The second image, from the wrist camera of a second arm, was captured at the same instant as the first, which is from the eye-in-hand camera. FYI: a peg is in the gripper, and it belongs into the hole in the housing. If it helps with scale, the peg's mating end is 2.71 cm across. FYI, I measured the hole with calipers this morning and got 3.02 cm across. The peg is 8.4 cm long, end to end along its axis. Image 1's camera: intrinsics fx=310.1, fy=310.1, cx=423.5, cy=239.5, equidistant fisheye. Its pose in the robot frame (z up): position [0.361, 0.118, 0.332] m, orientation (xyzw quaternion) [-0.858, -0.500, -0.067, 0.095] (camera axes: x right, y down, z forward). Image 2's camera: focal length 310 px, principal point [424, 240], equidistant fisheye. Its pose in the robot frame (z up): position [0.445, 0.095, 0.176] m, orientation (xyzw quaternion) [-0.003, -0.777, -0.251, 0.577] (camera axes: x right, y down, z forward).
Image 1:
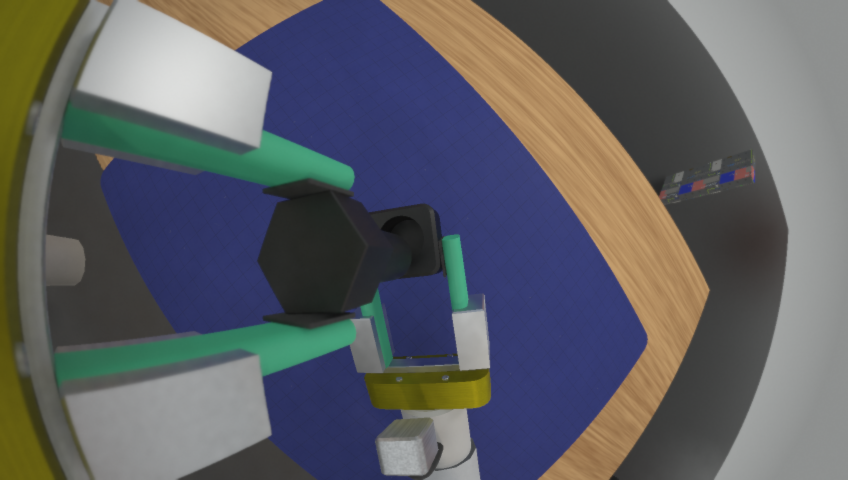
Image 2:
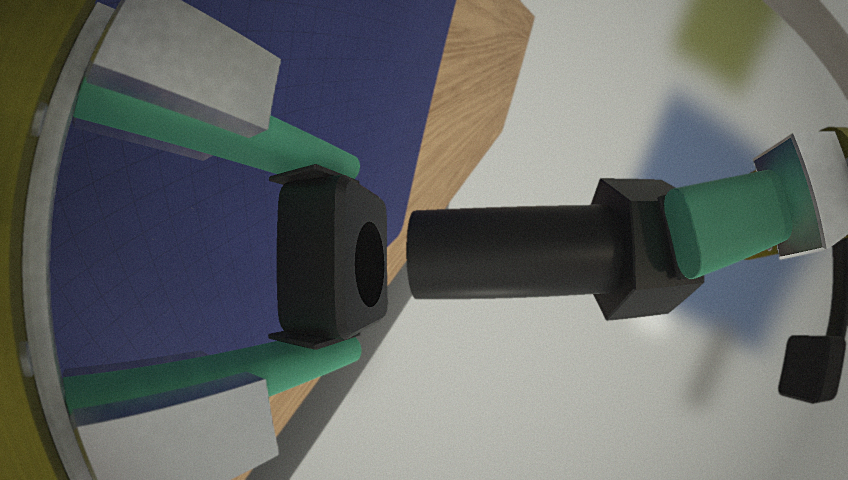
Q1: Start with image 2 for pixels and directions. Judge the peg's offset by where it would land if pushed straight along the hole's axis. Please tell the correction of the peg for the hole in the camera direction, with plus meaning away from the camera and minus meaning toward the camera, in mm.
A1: +11 mm
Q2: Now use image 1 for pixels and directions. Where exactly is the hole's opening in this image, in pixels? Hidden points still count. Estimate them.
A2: [400, 239]
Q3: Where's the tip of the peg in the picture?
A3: [388, 256]
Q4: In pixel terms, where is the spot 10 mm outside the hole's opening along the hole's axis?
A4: [395, 238]
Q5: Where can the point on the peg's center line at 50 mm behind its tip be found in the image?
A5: [350, 255]
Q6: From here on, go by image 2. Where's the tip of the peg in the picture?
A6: [416, 254]
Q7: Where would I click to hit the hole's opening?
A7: [371, 264]
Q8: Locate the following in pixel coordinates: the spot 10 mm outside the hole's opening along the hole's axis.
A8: [398, 264]
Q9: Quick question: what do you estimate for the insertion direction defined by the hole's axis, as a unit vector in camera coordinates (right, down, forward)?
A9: [-0.98, 0.03, 0.18]
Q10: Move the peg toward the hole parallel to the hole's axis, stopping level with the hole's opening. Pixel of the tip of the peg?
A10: [359, 255]
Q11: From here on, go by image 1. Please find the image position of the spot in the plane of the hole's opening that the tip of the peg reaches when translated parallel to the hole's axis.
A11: [398, 257]
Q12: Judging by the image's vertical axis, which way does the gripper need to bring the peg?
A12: Up
